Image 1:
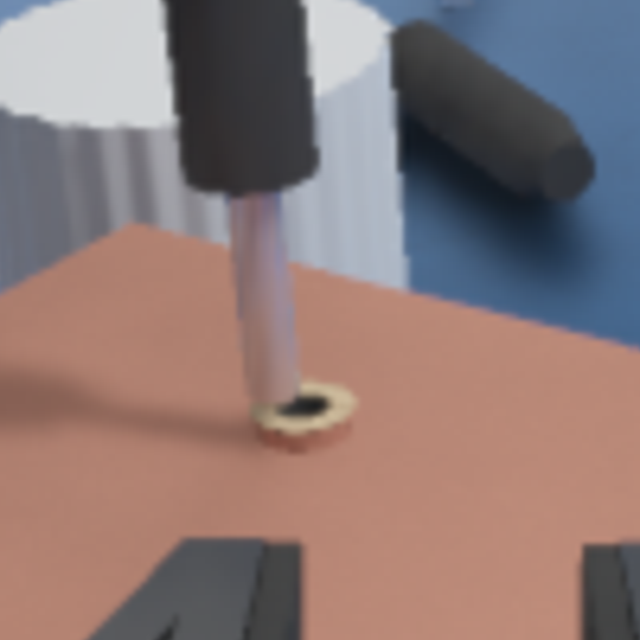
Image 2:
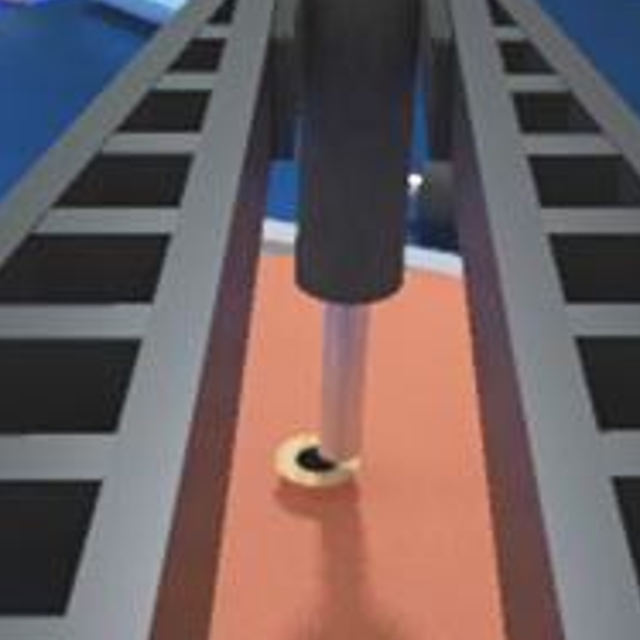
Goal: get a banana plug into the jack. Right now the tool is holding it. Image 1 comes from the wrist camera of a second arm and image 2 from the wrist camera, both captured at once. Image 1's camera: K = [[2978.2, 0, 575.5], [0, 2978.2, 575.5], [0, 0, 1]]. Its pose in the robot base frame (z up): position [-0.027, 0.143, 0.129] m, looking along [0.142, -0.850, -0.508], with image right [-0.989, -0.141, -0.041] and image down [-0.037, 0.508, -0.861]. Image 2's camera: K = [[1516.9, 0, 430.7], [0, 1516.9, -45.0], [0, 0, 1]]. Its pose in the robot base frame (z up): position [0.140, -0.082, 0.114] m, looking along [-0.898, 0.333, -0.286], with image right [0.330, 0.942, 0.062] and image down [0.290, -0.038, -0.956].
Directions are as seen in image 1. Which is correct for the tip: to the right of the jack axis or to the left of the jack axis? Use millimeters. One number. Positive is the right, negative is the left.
-2.0

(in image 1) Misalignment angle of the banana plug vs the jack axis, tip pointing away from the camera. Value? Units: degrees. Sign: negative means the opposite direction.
0

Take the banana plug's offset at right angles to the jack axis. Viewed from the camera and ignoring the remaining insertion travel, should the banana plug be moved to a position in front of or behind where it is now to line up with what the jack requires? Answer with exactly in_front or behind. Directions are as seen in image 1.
behind
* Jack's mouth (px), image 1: [302, 406]
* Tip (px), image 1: [274, 398]
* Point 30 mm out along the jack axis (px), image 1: [264, 16]
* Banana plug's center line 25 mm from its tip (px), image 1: [240, 74]
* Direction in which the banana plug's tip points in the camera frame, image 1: [0.04, 0.86, 0.51]
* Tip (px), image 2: [339, 454]
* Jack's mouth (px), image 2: [317, 459]
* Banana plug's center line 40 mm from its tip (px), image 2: [361, 41]
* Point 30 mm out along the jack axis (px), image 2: [331, 160]
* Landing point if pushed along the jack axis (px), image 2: [338, 467]
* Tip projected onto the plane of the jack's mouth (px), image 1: [276, 415]

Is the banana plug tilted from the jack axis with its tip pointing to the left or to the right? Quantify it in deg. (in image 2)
0°
